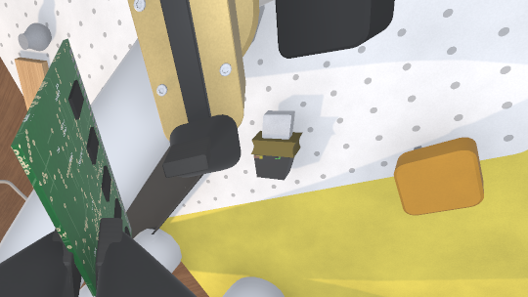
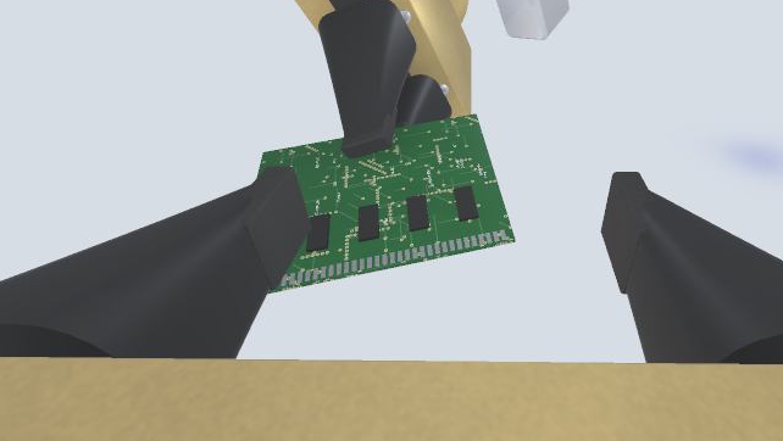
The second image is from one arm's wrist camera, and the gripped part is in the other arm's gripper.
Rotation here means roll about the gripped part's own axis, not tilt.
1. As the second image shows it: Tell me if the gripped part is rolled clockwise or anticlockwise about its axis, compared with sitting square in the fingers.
clockwise
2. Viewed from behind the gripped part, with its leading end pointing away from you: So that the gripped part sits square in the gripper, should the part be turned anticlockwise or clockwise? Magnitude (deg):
clockwise, 16°
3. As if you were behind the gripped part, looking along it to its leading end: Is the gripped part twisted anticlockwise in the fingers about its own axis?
yes
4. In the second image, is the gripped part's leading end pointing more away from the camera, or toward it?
toward
